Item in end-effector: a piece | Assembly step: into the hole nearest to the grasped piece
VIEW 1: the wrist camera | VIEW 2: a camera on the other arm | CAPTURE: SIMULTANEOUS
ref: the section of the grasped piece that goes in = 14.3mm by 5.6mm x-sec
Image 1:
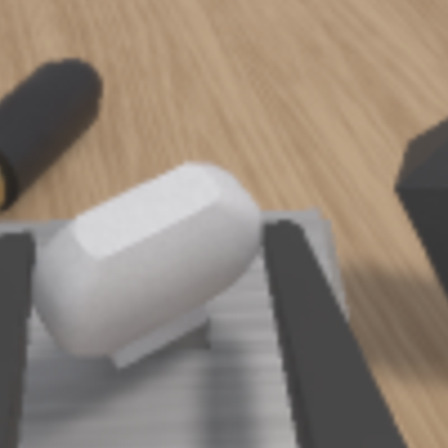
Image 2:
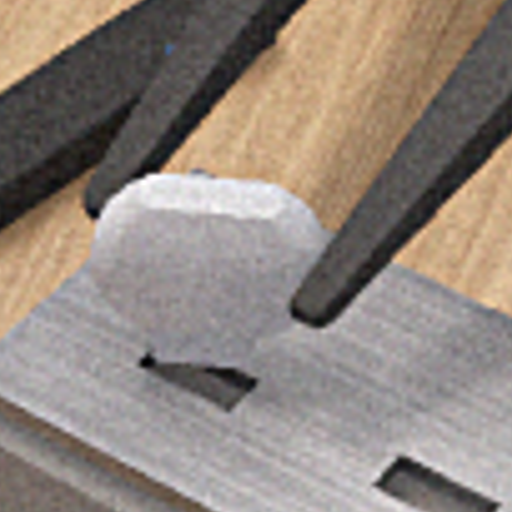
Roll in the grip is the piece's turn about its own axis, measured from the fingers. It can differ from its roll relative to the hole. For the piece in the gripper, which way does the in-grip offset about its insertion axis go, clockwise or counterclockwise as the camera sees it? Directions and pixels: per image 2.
counterclockwise

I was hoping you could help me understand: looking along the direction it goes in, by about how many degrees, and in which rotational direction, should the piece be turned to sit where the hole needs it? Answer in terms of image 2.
29° clockwise

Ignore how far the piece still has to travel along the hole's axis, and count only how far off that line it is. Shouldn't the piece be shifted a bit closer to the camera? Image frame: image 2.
Yes

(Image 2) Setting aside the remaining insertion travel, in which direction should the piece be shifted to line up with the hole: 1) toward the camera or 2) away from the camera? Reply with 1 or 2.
1

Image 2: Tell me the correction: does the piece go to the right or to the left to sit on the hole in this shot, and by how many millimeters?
To the left, 1.2 millimeters

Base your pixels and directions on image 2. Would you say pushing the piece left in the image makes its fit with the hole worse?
No
